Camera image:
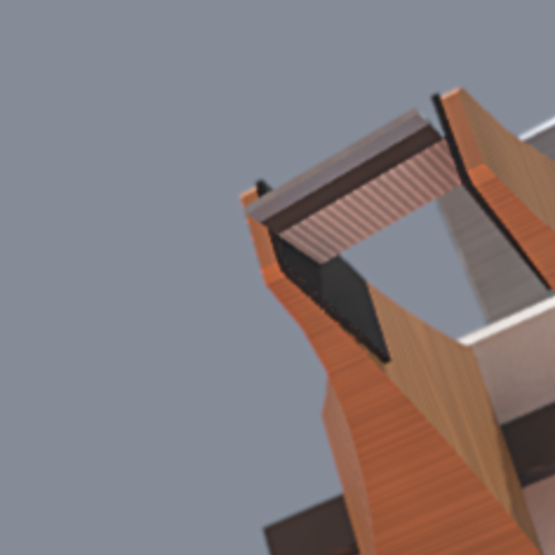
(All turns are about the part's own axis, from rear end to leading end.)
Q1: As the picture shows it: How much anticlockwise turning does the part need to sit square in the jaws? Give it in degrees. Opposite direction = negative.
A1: -5
